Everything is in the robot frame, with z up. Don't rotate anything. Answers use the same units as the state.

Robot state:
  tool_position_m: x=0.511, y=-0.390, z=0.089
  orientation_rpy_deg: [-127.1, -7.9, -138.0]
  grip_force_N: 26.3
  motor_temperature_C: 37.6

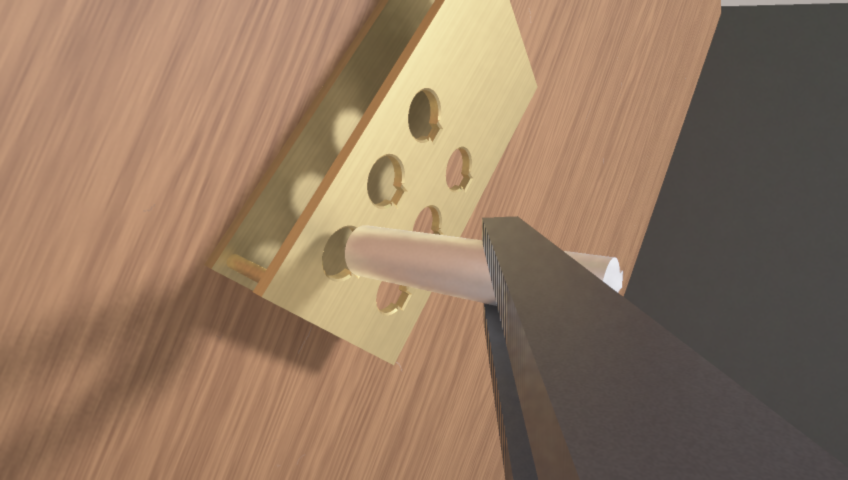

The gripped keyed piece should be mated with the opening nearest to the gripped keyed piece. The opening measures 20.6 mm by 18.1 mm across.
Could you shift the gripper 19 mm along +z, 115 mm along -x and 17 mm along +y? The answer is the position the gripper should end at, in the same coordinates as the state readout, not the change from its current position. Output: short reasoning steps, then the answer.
Now at x=0.511, y=-0.390, z=0.089
Move by x=-0.115, y=0.017, z=0.019
x: 0.511 - 0.115 = 0.396
y: -0.390 + 0.017 = -0.373
z: 0.089 + 0.019 = 0.108
Answer: x=0.396, y=-0.373, z=0.108
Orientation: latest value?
[-127.1, -7.9, -138.0]
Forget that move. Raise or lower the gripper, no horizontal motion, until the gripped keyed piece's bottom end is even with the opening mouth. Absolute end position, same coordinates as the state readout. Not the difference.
x=0.511, y=-0.390, z=0.077
